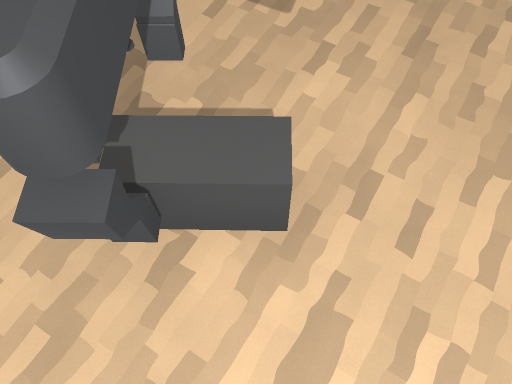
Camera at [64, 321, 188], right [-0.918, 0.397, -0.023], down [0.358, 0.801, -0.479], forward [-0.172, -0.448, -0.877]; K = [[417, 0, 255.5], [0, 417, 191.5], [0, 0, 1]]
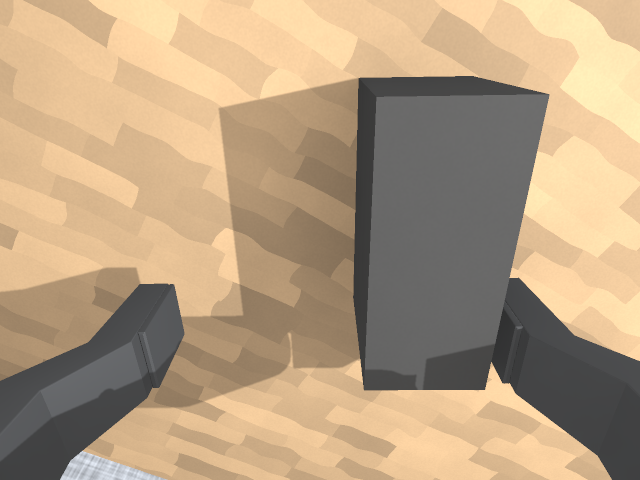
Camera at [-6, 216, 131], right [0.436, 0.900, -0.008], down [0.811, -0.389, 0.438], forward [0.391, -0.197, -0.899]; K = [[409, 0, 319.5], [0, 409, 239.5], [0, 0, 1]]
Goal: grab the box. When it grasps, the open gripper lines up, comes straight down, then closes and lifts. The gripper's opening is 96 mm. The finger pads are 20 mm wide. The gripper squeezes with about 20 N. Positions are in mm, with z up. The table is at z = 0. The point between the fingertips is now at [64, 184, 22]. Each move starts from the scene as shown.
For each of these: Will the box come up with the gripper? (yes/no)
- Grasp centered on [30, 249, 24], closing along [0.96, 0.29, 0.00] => no
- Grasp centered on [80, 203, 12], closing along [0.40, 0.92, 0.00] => yes
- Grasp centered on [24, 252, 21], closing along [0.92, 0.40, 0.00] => no
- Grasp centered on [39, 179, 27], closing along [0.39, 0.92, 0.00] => no
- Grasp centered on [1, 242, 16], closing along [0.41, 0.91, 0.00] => no
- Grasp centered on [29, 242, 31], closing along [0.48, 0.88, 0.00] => yes
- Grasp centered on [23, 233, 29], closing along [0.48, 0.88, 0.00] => yes
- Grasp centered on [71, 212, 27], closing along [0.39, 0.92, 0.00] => yes
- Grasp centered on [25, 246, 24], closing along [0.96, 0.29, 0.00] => no
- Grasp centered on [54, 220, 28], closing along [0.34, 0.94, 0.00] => yes
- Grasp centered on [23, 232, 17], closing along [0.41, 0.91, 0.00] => yes
